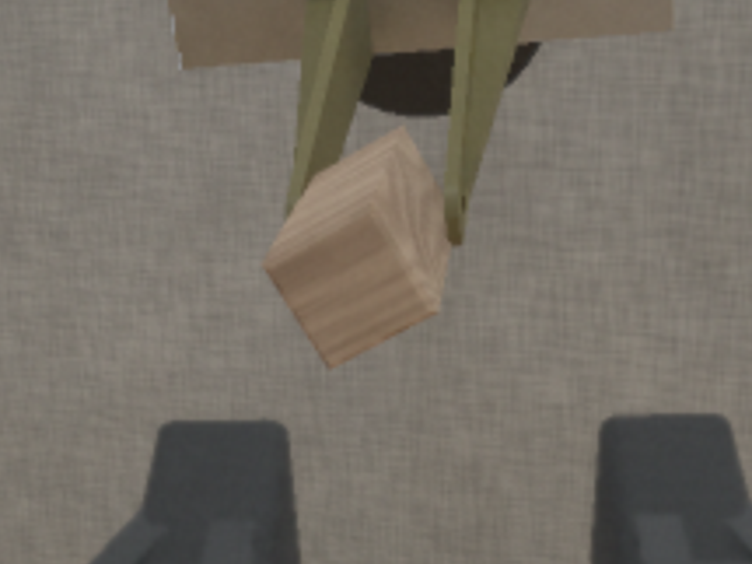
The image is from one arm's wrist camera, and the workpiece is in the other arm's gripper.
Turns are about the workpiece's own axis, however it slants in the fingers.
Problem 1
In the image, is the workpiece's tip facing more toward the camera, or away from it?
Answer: toward
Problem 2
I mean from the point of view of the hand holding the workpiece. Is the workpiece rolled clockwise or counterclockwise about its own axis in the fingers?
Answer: clockwise
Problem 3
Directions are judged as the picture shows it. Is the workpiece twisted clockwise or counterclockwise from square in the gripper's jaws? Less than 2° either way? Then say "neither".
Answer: counterclockwise
